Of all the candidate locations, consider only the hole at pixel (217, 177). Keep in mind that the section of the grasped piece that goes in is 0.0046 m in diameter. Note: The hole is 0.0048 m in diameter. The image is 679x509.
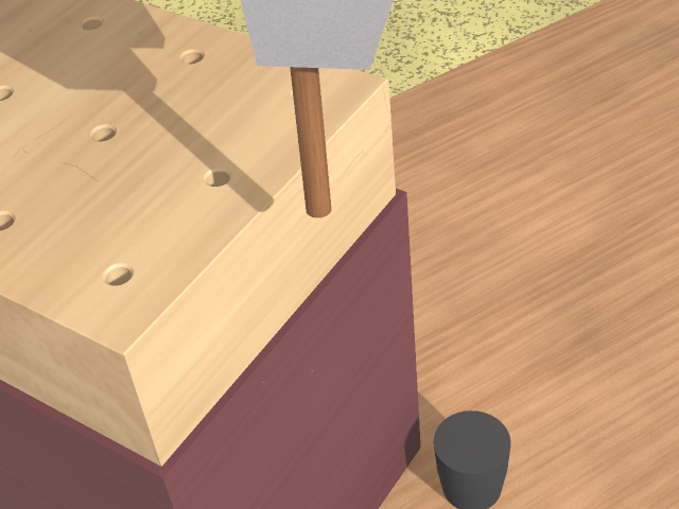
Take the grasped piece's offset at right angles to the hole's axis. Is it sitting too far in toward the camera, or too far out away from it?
Too far in toward the camera
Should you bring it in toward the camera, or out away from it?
Out away from it
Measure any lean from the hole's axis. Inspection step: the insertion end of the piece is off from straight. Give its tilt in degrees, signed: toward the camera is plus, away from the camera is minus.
3.0°
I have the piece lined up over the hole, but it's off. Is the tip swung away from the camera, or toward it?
Toward the camera.
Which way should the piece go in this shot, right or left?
It should go left.
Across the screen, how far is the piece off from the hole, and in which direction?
17.6 mm to the right
